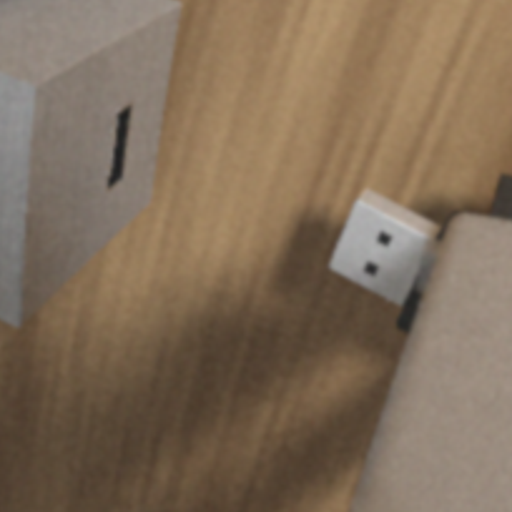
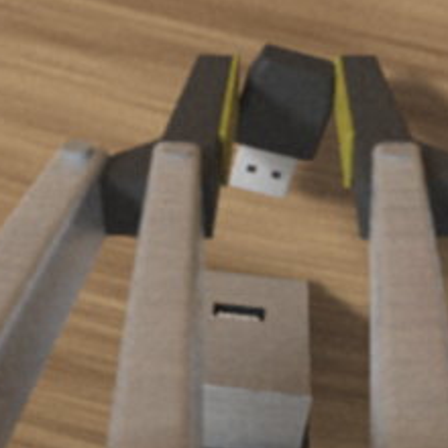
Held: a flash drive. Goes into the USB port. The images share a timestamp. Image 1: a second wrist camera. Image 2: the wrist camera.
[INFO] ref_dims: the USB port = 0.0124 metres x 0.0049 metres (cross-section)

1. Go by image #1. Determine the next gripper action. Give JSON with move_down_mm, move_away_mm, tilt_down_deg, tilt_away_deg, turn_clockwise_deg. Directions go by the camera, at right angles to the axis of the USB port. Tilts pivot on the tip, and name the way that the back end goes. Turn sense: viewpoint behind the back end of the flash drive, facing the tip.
{"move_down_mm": 0.4, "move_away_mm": -0.9, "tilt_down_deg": -9, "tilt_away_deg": -1, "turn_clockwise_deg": 0}
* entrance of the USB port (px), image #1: (119, 147)
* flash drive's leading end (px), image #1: (346, 227)
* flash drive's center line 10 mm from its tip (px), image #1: (410, 261)
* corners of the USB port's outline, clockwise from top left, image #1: (115, 114), (132, 103), (122, 177), (106, 190)
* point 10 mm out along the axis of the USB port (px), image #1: (178, 169)
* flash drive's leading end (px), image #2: (257, 186)
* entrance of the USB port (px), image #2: (239, 312)
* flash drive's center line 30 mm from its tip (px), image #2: (297, 68)
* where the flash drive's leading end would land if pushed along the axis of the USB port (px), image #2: (239, 309)
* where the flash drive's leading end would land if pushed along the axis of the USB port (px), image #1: (122, 145)

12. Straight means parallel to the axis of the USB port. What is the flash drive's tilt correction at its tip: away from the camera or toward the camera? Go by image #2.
The tip needs 3.0° toward the camera.

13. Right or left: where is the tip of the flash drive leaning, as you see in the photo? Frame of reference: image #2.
left
